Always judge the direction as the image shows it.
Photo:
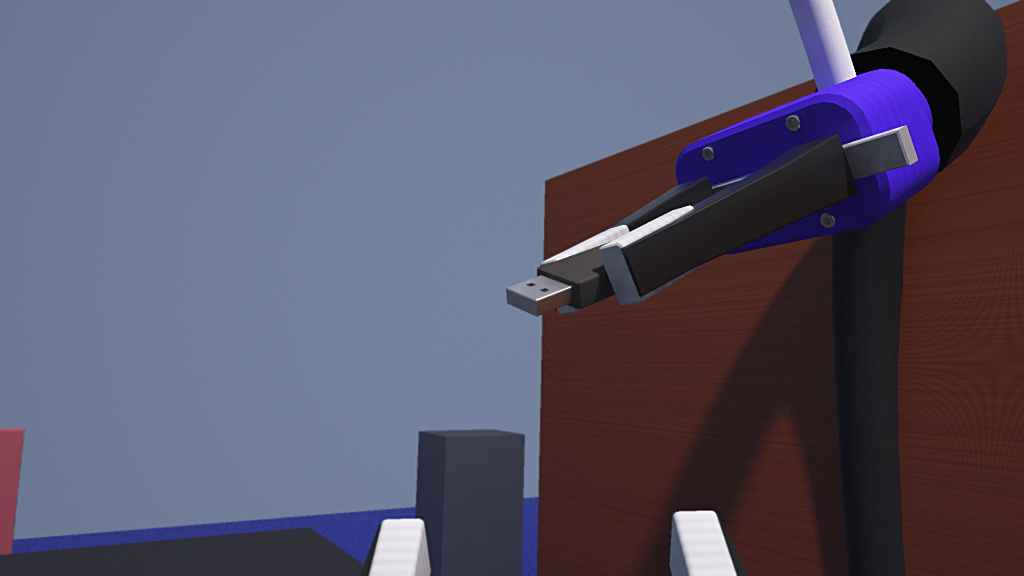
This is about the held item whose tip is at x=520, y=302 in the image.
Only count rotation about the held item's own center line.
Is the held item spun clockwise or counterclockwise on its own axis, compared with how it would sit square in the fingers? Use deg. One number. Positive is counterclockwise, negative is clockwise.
-22.9
